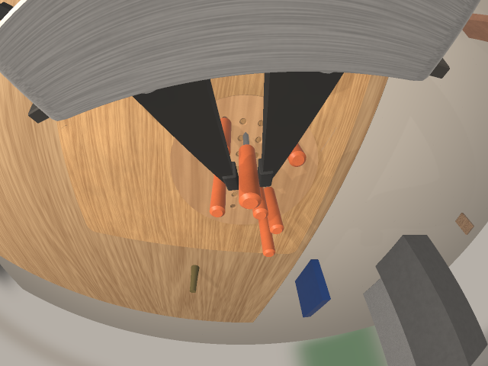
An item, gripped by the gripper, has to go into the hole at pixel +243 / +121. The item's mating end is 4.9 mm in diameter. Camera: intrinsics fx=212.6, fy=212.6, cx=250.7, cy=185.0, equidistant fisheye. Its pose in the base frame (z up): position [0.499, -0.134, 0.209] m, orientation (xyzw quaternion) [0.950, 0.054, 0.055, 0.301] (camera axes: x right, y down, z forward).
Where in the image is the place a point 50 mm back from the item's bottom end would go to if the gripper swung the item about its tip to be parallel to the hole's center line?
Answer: (249, 159)
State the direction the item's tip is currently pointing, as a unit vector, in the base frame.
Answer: [0.01, 0.06, -1.00]
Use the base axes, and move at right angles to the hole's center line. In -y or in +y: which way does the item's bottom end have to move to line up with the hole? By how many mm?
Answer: +y, 6.4 mm
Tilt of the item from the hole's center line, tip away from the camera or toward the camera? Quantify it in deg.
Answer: toward, 3 deg
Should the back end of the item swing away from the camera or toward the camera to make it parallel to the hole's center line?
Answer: toward
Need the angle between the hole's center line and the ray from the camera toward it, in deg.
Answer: 18 deg
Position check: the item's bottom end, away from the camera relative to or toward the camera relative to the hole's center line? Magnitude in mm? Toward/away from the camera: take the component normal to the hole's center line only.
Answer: away, 6.8 mm
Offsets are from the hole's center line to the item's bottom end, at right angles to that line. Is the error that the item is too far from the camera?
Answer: Yes
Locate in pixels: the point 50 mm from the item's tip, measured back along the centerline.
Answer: (247, 162)
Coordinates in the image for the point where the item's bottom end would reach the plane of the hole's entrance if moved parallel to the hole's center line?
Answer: (245, 128)
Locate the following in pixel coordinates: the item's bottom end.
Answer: (245, 132)
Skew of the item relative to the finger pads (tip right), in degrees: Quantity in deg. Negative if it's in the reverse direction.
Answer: 2
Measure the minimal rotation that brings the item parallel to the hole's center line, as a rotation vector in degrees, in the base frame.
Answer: [-3, 1, 0]
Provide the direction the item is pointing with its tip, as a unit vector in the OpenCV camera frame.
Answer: [-0.05, -0.62, 0.78]
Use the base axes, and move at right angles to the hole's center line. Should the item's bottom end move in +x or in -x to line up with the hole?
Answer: -x
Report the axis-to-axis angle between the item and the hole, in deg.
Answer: 3 deg
